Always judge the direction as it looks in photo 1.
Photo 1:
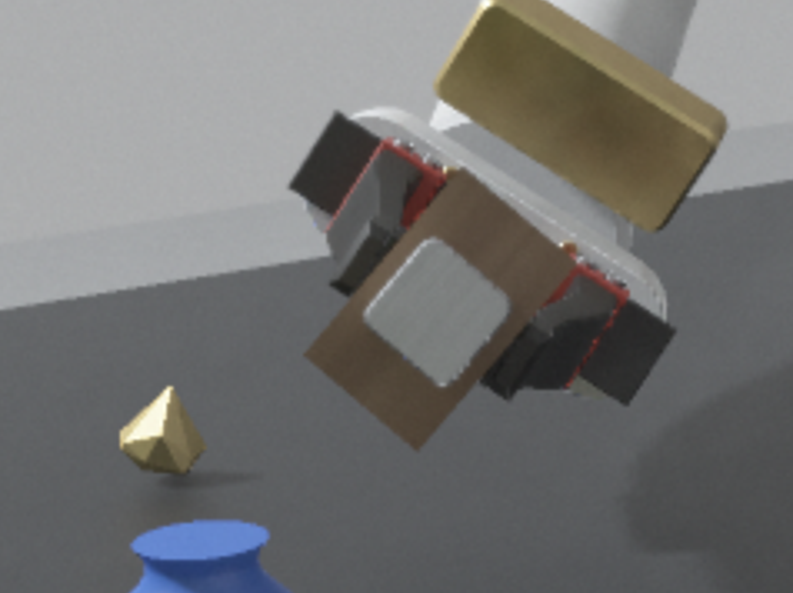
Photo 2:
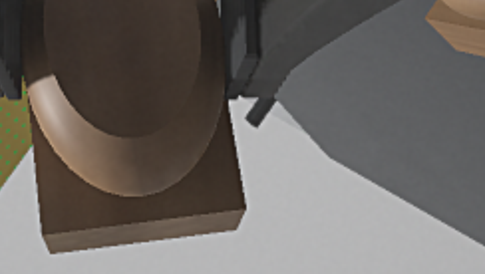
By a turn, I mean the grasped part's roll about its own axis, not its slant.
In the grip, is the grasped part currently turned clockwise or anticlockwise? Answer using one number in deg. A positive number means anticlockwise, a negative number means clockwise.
-7
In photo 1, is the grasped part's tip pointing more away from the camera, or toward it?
Toward
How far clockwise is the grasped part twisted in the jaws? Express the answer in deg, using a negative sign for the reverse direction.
+7
